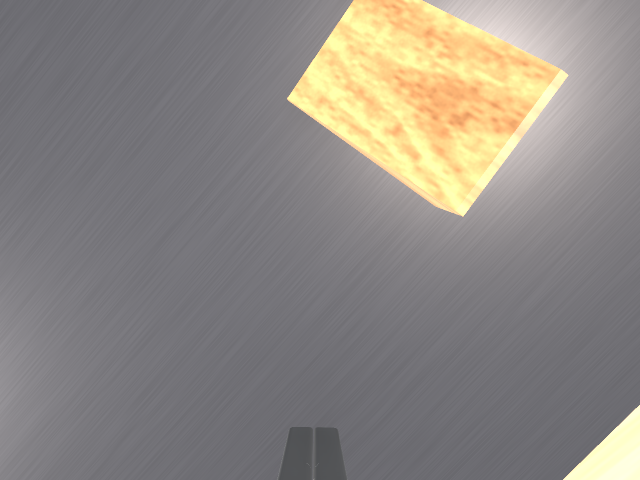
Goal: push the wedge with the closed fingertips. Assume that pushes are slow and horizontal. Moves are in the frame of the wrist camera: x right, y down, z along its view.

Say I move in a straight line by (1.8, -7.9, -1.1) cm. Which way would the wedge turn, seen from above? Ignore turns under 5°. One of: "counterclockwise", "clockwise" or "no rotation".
clockwise
